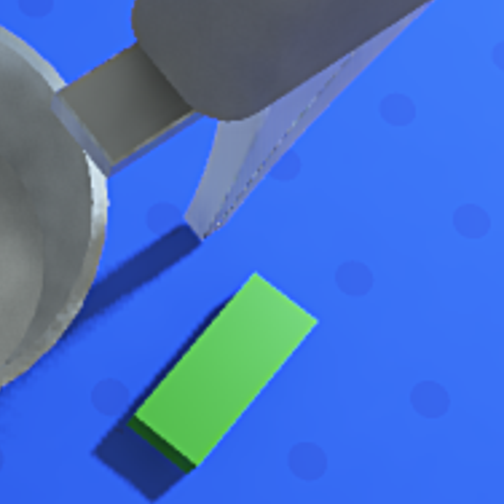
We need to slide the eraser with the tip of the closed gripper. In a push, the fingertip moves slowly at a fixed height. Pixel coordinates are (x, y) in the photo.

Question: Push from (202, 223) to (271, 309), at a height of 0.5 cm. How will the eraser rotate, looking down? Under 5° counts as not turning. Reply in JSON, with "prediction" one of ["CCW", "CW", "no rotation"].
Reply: {"prediction": "CW"}
